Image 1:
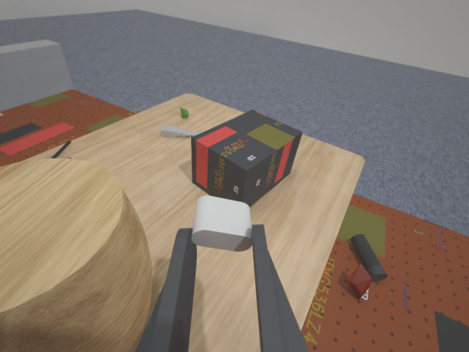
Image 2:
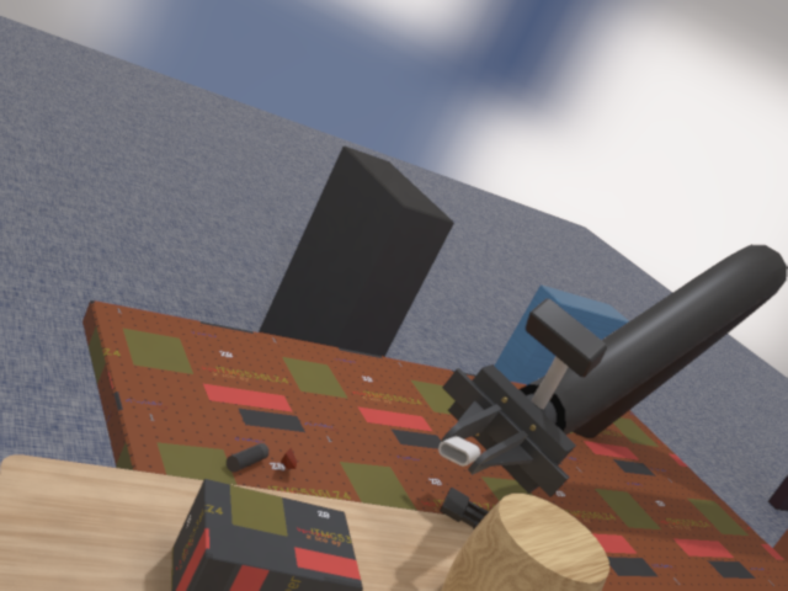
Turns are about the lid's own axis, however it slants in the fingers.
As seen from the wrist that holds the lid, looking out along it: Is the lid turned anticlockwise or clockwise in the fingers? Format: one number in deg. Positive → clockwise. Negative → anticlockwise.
21.3
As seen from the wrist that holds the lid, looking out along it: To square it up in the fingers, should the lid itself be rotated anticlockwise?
yes
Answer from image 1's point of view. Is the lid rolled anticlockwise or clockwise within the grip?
clockwise
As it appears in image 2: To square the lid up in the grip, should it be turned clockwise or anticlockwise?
clockwise
